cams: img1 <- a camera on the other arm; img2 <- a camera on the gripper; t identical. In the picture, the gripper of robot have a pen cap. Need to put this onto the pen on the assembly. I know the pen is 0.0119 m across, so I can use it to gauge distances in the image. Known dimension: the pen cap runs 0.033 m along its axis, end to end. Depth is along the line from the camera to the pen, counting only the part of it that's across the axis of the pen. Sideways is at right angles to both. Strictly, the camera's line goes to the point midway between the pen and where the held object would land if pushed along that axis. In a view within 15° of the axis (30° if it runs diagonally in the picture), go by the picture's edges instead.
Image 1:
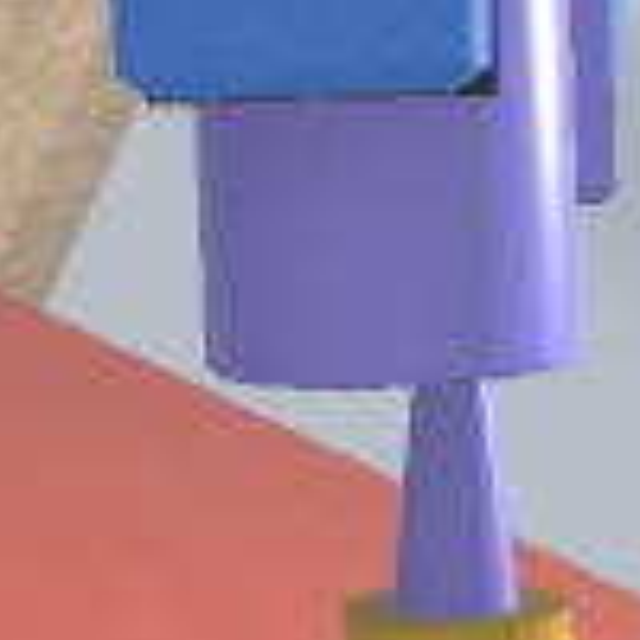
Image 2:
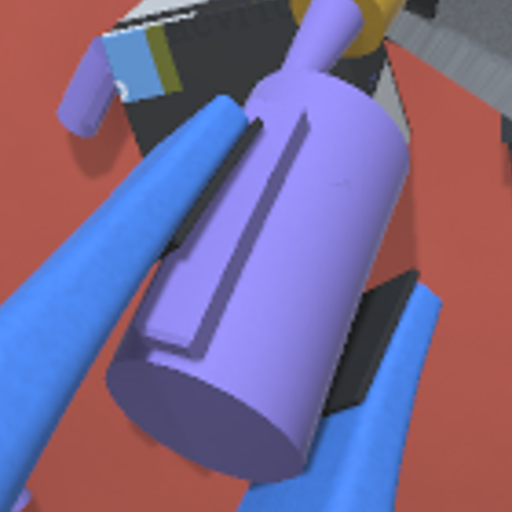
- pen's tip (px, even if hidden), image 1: (451, 369)
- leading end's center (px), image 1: (393, 362)
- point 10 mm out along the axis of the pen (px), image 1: (447, 155)
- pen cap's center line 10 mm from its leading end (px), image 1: (384, 139)
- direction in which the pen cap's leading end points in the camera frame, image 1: [0.04, 1.00, 0.03]
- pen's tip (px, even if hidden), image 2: (294, 84)
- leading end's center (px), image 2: (328, 135)
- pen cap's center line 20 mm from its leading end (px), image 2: (253, 300)
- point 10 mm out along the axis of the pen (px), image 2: (252, 157)
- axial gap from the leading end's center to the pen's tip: 1 mm
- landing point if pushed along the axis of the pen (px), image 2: (332, 129)
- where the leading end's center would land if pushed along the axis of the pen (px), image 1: (394, 383)
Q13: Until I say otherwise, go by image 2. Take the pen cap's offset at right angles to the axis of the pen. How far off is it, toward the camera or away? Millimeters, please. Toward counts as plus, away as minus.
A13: -3 mm
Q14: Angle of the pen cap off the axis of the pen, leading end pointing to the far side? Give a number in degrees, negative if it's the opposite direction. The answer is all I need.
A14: -1.2
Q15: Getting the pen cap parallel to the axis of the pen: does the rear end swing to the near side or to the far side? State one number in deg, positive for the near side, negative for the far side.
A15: 1.2
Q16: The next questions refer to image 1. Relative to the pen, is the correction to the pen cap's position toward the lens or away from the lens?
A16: Away from the lens
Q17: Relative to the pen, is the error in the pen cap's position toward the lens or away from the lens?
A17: Toward the lens
